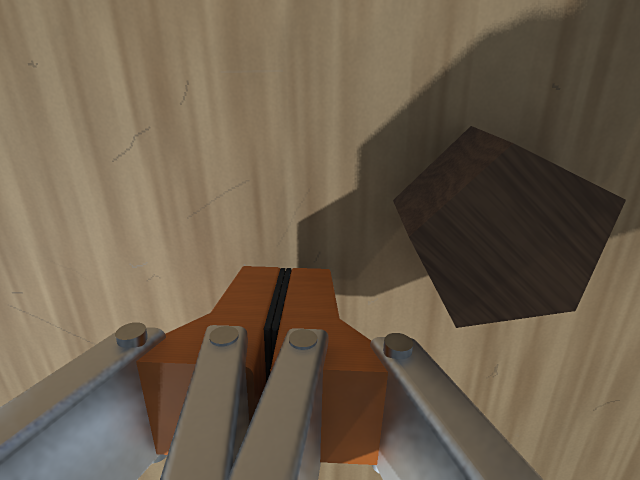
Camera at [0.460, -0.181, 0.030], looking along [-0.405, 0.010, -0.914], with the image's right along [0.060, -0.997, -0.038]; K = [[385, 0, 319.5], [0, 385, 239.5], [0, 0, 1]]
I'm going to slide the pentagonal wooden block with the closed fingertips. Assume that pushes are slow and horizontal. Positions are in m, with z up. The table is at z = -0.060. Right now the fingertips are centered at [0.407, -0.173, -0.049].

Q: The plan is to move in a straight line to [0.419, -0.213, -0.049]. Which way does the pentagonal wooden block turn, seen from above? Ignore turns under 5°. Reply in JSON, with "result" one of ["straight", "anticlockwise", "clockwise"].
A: {"result": "anticlockwise"}
